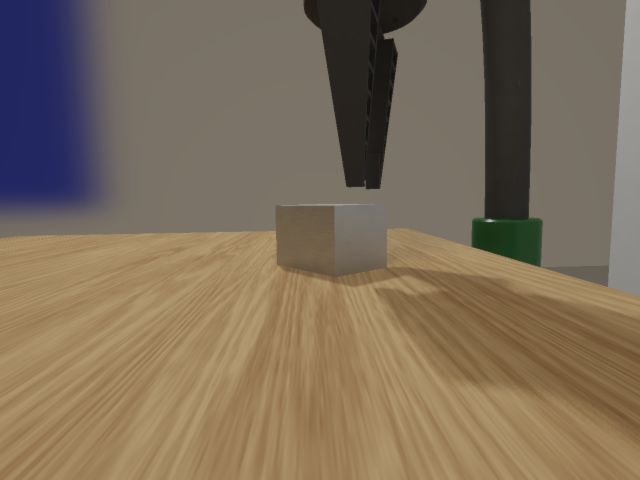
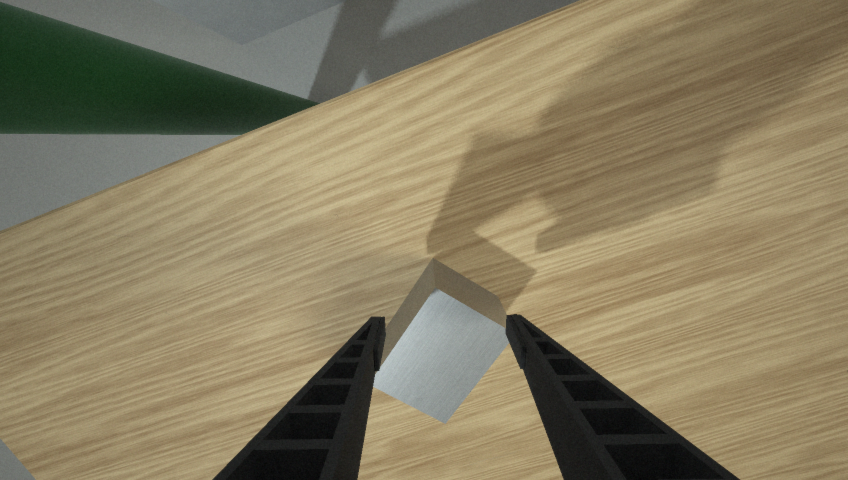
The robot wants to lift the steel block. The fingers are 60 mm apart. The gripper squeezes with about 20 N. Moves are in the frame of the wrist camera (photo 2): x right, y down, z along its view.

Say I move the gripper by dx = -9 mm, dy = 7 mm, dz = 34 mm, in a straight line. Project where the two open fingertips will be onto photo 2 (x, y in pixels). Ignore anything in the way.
[376, 324] and [476, 322]

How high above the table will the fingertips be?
28 mm

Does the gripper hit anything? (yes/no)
yes

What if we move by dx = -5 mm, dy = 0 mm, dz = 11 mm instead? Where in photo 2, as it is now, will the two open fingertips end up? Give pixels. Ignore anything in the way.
[377, 321] and [490, 319]

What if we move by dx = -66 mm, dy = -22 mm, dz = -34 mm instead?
[213, 292] and [362, 289]

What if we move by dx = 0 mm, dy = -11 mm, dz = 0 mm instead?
[384, 303] and [505, 301]

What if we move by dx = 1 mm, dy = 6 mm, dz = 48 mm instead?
[394, 317] and [489, 315]

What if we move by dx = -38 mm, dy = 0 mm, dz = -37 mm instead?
[279, 348] and [431, 346]

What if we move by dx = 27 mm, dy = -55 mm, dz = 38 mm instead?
[437, 220] and [536, 218]

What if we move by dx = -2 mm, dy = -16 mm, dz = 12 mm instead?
[384, 290] and [496, 289]

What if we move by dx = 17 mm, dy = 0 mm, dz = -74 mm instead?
[414, 386] and [620, 383]
